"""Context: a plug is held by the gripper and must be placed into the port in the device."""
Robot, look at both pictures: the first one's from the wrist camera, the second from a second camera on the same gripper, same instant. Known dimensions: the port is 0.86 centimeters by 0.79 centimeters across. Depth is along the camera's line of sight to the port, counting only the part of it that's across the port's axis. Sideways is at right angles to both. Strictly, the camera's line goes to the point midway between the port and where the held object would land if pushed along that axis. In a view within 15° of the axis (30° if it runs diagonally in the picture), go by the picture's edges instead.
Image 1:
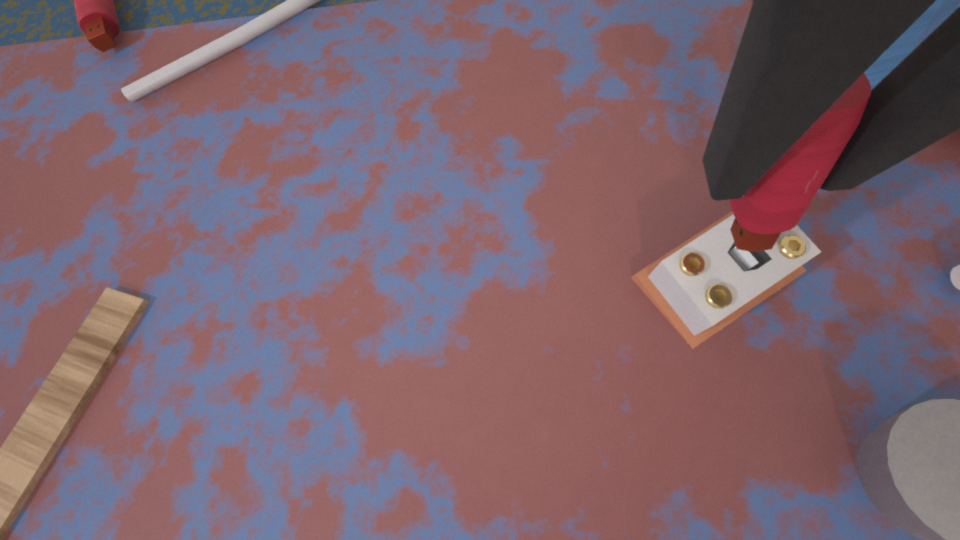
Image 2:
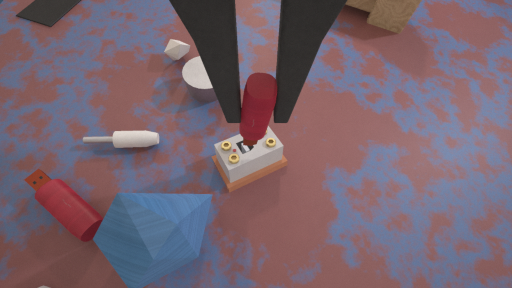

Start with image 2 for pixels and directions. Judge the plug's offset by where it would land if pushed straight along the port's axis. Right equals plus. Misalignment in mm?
2.7 mm
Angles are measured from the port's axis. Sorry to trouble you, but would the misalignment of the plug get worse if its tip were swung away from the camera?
Yes
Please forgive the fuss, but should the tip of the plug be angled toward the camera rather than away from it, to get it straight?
Yes
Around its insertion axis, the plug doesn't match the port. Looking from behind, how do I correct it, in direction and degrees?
Counter-clockwise by 29°
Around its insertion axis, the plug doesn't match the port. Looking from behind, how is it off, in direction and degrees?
Clockwise by 29°
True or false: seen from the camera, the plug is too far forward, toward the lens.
True
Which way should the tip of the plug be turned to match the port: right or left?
Right
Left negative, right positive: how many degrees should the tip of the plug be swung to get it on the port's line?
6°
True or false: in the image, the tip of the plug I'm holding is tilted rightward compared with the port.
False
